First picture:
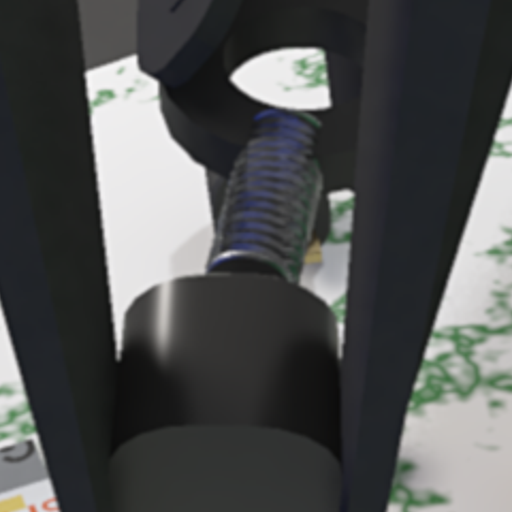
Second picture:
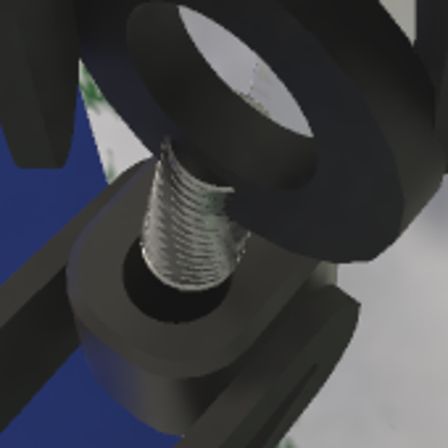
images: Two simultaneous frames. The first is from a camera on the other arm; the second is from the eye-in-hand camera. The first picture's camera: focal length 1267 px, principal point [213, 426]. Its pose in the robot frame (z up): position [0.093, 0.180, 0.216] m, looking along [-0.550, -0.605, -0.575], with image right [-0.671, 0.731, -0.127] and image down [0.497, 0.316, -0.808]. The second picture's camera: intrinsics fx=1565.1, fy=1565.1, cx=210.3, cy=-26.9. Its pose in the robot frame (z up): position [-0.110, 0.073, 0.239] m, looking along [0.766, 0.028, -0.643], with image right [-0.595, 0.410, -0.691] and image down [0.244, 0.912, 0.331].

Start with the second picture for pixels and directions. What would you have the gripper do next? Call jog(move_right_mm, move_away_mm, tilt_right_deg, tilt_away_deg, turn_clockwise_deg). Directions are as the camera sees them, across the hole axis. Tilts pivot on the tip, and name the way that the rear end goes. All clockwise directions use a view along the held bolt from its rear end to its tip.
jog(-1.5, 0.2, -9, 4, 0)
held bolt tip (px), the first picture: [249, 289]
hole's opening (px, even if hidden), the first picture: [235, 330]
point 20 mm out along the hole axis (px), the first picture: [240, 182]
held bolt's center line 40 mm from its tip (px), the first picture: [310, 48]
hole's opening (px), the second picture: [177, 271]
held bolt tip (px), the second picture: [190, 244]
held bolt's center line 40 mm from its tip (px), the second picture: [253, 37]
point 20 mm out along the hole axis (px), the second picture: [165, 174]
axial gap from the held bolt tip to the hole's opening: 6.0 mm
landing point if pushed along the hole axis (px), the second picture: [193, 271]
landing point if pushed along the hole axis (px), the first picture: [247, 336]

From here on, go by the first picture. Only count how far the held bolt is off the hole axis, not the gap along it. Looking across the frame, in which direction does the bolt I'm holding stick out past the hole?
To the right.

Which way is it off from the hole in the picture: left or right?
Right

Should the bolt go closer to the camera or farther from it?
Closer
